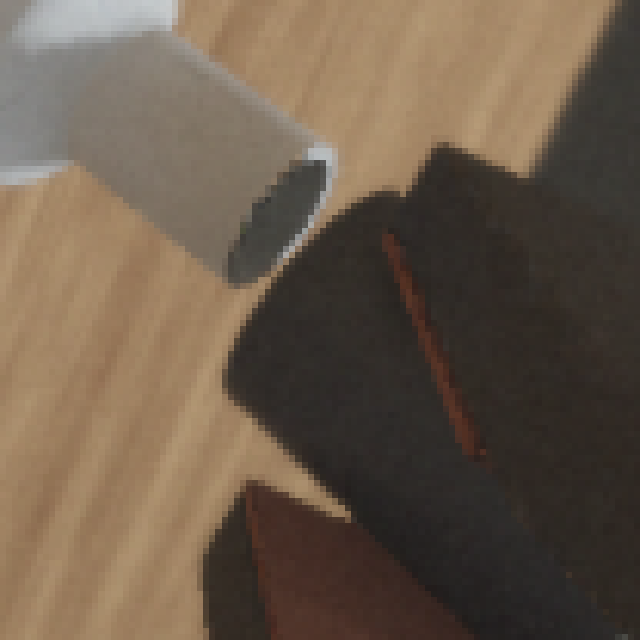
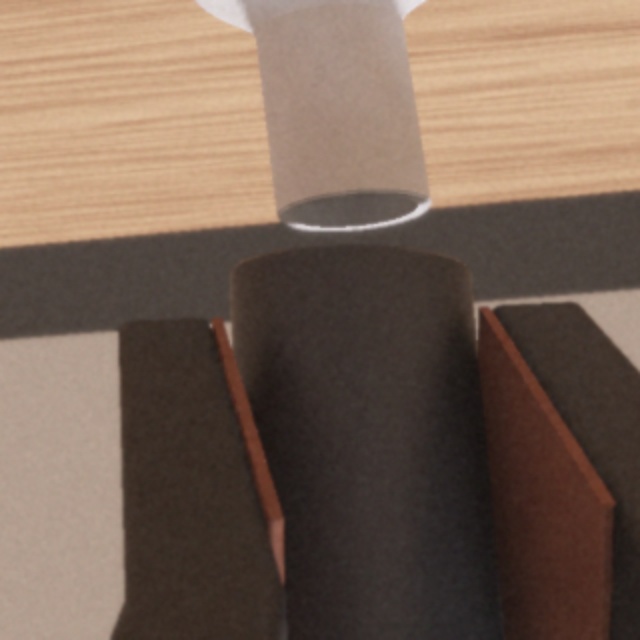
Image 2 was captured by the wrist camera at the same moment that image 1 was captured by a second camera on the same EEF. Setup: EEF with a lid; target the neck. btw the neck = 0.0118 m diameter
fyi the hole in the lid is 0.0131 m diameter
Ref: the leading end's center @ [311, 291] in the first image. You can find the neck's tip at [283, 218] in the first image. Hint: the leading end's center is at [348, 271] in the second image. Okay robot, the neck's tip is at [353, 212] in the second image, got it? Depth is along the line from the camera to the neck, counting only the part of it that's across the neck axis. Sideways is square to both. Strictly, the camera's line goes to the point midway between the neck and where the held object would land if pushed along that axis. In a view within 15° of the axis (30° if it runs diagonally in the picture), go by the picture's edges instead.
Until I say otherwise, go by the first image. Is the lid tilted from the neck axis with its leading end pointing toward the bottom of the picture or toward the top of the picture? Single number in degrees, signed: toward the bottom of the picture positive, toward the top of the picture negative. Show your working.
Leading end at [311, 291]
10 mm back along its center line: [430, 398]
If it were straight, that would be at [436, 388]
The difference has a component of 11.3 px toward the bottom of the picture
At about 16.11 px/mm, that's 11.3 / 16.11 = 0.7 mm
Its tail end leans asin(0.7 / 10) = 4° that way, so its leading end points toward the top of the picture
So: -4
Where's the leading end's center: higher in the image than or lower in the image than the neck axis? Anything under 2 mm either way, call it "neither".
lower
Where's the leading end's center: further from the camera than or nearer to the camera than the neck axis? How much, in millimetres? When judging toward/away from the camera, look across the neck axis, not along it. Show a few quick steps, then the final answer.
The first image: leading end at [311, 291], neck at [283, 218]
The second image: leading end at [348, 271], neck at [353, 212]
Let g be the gap along the axis, d the offset away from the first image's camera, and s the offset downward in the first image
s ≈ 2.7 mm
In the first image it looks 4.1 mm out along the axis: 0.95 g + 0.32 d = 4.1
In the second image it looks -1.0 mm across the axis (right is positive): -0.54 d - 0.84 s = -1.0
Solving: g = 5.1 mm, d = -2.3 mm
So: 2.3 mm nearer
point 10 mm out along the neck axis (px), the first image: [402, 309]
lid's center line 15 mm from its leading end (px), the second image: [361, 486]
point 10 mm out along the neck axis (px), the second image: [372, 345]
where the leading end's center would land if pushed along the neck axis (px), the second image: [339, 202]
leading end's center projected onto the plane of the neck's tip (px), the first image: [251, 243]
